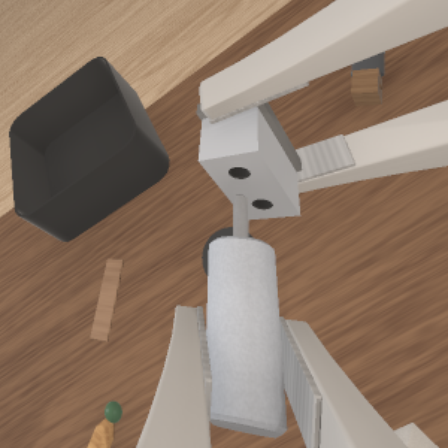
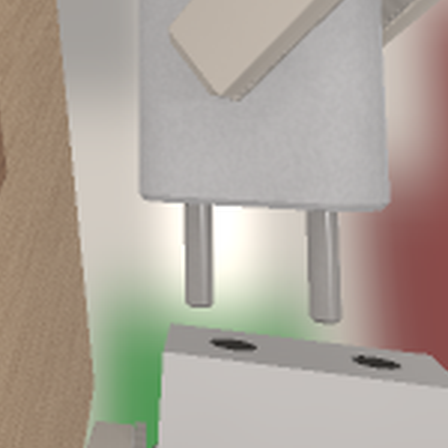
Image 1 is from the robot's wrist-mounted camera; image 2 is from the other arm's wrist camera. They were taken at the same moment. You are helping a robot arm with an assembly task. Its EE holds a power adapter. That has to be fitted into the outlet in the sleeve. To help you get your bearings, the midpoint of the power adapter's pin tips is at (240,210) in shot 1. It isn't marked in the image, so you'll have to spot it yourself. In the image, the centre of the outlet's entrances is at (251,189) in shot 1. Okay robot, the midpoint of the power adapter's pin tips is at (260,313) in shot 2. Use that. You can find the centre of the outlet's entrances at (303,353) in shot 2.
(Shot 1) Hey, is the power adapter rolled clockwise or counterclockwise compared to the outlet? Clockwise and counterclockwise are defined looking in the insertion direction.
clockwise
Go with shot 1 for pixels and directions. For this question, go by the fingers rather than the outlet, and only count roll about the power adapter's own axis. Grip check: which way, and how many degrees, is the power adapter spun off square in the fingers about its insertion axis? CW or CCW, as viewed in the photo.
CCW 8.3°
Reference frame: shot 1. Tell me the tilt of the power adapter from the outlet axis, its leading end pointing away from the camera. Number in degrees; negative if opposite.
-3.6
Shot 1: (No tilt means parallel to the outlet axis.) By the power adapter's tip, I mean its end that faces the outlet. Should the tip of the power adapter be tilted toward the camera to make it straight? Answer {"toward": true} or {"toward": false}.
{"toward": false}
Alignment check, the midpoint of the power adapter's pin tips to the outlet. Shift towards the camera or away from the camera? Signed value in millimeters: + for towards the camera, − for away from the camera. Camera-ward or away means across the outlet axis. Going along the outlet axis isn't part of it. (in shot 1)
7
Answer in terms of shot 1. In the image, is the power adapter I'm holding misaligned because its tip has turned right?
No
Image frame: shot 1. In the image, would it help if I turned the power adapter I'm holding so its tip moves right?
Yes
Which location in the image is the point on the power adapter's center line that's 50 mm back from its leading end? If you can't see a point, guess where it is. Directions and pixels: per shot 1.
(243,399)
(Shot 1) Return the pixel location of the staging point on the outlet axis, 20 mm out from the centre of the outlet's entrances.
(251,251)
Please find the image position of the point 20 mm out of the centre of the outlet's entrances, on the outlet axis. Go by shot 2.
(309,204)
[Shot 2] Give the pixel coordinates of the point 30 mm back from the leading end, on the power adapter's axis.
(255,106)
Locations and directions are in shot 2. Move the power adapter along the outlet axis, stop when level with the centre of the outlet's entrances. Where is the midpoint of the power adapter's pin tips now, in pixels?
(258,338)
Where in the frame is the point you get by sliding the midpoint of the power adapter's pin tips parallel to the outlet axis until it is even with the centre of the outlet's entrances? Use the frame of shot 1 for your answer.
(240,200)
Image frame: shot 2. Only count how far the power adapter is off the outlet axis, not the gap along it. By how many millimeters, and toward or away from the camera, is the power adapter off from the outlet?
5 mm away from the camera.
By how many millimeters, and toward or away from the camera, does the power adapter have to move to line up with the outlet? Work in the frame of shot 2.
5 mm toward the camera.
